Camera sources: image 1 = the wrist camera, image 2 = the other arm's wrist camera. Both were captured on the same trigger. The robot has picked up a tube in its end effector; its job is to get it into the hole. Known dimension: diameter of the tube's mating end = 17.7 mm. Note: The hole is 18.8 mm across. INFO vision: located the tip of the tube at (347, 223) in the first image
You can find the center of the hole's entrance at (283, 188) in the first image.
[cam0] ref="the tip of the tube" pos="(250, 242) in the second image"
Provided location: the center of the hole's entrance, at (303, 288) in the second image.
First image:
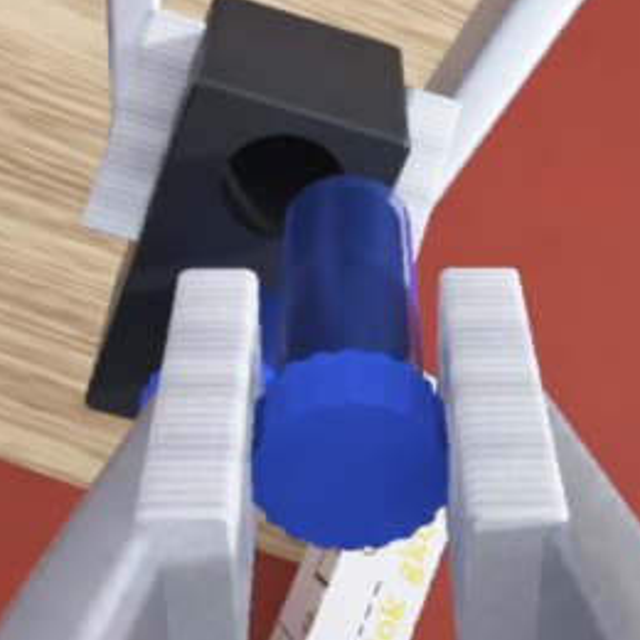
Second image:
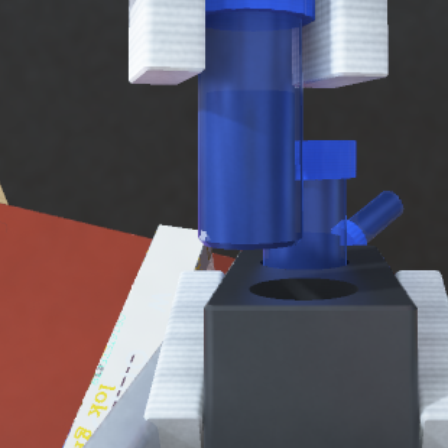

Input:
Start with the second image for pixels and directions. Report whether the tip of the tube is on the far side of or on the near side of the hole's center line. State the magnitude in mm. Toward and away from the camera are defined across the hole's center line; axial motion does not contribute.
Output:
2.5 mm to the near side

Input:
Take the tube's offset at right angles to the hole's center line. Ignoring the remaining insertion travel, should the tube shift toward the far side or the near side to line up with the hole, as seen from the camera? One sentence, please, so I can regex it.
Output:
It should shift toward the far side.

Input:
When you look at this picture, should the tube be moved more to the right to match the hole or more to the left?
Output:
right

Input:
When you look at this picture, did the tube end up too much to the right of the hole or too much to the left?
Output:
left
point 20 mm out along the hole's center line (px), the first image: (277, 275)
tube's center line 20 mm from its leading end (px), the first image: (348, 319)
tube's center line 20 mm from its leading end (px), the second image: (250, 124)
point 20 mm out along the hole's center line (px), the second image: (303, 171)
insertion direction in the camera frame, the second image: [0.01, 1.00, -0.06]
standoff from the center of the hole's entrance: 8.2 mm
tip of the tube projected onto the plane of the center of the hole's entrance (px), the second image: (251, 291)
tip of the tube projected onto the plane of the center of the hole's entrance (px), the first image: (347, 189)
